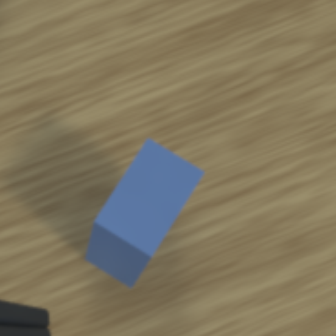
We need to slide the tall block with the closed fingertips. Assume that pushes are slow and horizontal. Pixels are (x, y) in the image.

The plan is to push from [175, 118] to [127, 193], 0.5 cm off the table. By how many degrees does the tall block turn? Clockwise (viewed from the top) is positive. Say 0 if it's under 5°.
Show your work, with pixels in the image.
In the image, it goes mostly down.
The center of mass is at [138, 220]. Projected to the push's height, it's at [131, 237].
The push's line passes left of the center of mass.
Pushing down, left of the center of mass, turns it counterclockwise.
Answer: -14
